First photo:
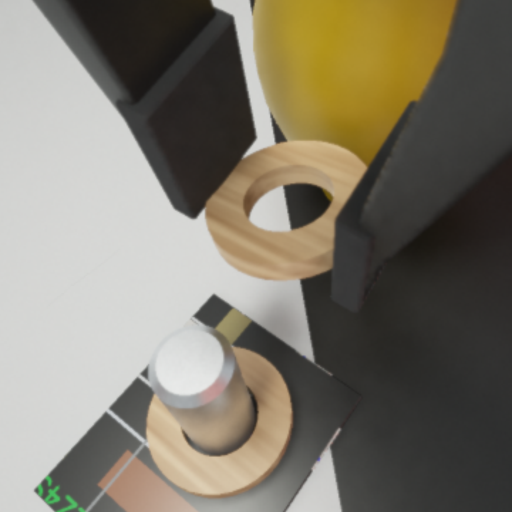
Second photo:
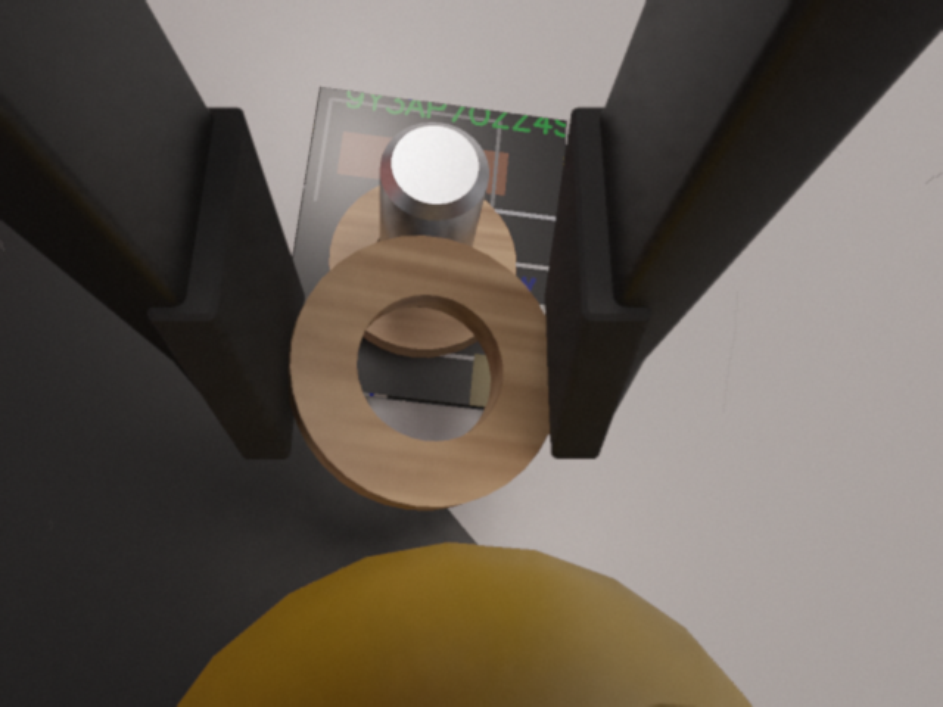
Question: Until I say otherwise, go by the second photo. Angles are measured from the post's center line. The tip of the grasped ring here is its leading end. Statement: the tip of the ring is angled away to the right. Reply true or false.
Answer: false

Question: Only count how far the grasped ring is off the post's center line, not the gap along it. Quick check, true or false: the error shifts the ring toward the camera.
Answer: True
